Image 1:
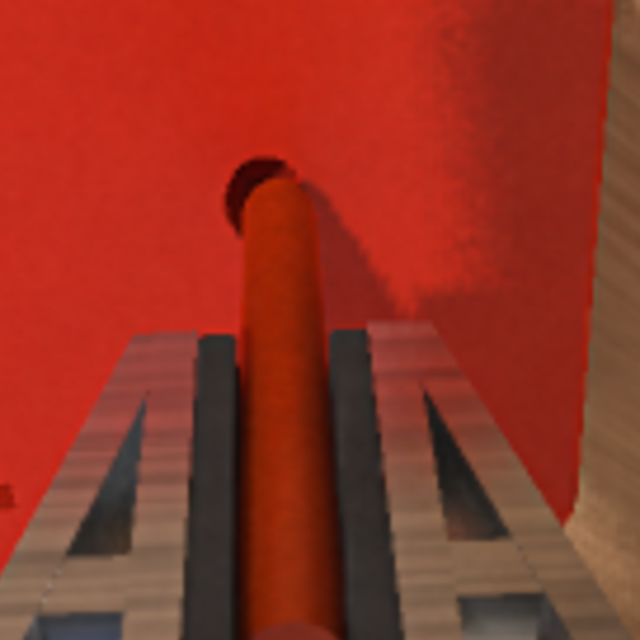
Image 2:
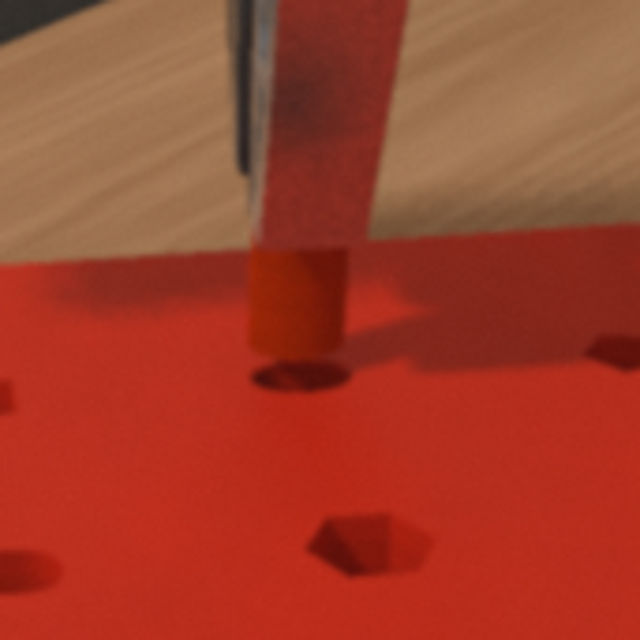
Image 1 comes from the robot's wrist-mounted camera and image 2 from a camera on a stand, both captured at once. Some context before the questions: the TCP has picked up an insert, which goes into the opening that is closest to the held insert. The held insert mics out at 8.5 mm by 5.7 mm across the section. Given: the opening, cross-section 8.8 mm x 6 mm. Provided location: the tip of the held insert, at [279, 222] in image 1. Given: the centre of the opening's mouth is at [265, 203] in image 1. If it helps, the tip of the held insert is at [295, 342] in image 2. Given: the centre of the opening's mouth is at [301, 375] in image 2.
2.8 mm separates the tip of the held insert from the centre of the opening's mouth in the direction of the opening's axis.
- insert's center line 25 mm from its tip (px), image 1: [289, 535]
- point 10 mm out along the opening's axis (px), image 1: [280, 299]
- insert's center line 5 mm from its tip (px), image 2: [297, 292]
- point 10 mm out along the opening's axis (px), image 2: [304, 270]
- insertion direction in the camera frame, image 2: [0.02, 0.86, 0.50]
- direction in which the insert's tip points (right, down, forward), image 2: [0.01, 0.81, 0.58]
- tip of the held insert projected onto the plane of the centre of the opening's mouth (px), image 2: [294, 371]
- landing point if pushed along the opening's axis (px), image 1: [275, 197]

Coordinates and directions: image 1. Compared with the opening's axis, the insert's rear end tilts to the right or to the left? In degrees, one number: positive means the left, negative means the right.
5

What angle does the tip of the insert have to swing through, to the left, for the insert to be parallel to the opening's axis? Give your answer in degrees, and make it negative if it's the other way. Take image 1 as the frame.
5

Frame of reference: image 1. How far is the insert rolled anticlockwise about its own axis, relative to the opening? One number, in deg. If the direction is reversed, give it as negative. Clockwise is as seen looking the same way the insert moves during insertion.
-2

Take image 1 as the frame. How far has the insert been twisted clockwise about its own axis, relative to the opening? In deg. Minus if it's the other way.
2
